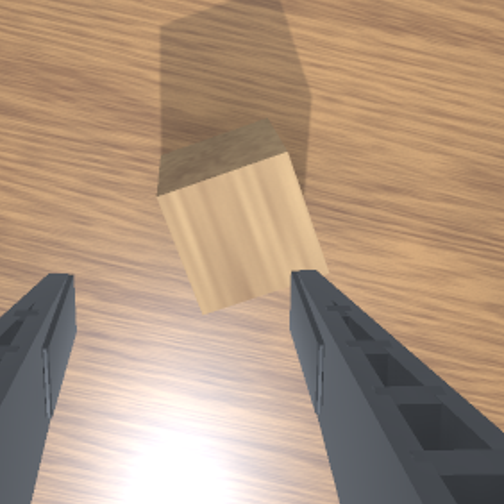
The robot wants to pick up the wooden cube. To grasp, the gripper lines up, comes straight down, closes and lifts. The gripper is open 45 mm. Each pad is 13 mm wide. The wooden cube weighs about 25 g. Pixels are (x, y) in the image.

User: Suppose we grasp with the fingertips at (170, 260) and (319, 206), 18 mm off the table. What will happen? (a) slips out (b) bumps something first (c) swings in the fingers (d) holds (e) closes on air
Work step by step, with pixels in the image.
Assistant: Way in: clear.
The fingers overlap it by 17 mm from their tips.
Width at the pads: 34 mm
Once gripped, the pads press on it head-on.
Weight: about 25 g
Center of mass: (237, 209), 8 mm horizontally from the middle of where it's gripped
The pads can hold that.
Answer: d
